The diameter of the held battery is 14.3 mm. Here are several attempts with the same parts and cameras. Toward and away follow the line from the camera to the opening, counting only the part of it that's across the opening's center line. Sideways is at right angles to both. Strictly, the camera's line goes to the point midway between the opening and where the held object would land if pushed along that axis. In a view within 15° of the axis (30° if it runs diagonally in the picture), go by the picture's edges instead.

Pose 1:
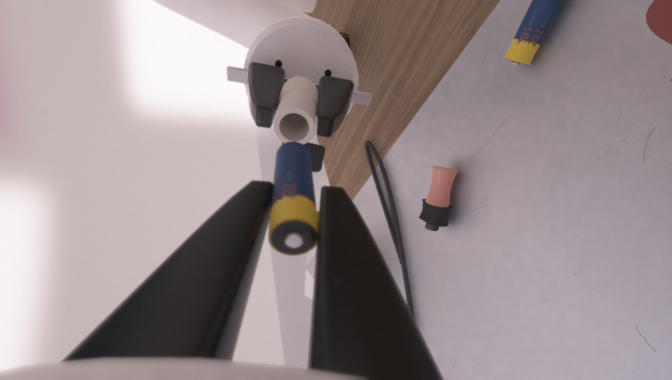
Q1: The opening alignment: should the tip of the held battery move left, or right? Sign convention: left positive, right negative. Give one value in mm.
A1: 1.8
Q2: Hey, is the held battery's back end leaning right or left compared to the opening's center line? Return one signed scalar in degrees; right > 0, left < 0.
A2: 4
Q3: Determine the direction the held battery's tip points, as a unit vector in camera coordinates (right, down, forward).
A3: [-0.13, -0.55, 0.82]

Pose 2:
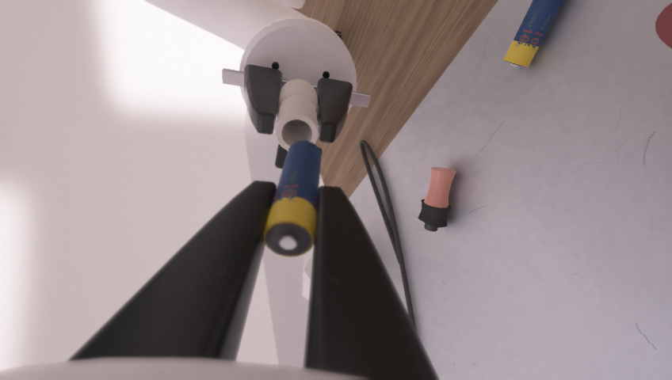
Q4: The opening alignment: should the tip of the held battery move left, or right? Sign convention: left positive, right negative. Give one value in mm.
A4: 3.5
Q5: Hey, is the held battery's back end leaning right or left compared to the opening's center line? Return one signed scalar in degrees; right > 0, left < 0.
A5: -5
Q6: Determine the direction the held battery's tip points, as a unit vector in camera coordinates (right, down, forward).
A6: [0.00, -0.57, 0.82]

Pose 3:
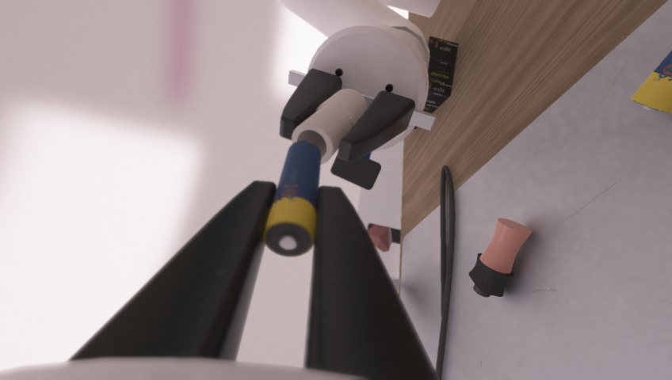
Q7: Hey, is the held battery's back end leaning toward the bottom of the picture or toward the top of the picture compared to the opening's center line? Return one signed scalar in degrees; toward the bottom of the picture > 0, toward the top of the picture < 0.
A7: 16
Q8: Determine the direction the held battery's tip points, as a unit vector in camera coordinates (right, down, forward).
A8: [0.00, -0.57, 0.82]
